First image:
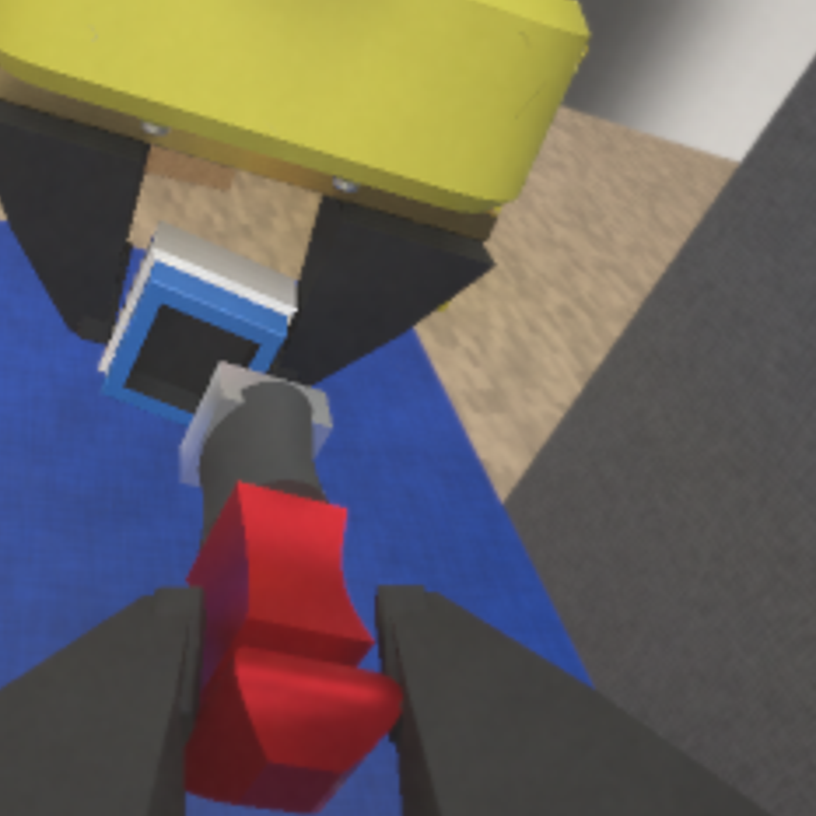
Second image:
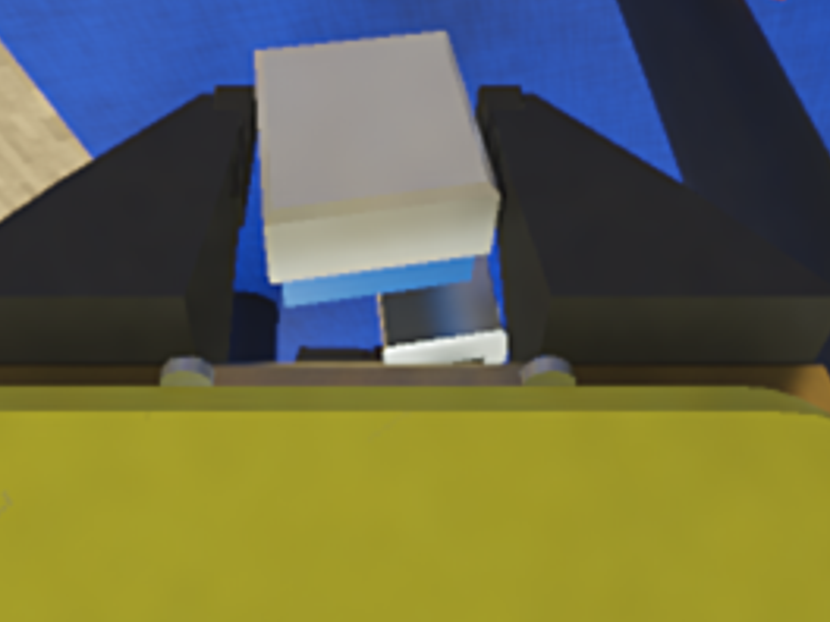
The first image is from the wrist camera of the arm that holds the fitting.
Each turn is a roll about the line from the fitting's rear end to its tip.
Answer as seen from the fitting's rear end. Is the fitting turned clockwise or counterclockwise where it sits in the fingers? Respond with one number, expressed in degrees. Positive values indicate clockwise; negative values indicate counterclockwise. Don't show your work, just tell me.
24

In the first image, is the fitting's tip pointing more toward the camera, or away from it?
Away

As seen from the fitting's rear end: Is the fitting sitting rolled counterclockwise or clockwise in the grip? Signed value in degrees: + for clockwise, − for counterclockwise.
24

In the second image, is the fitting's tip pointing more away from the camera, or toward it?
Toward

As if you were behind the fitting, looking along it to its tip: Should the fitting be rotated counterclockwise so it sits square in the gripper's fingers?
Yes

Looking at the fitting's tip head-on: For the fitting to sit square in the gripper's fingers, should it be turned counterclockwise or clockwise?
Clockwise
